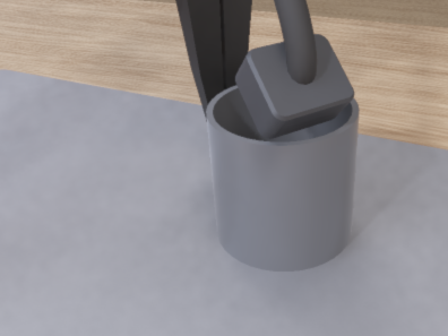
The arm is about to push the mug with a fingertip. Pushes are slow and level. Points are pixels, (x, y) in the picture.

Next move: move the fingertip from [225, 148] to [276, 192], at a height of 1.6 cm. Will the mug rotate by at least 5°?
No
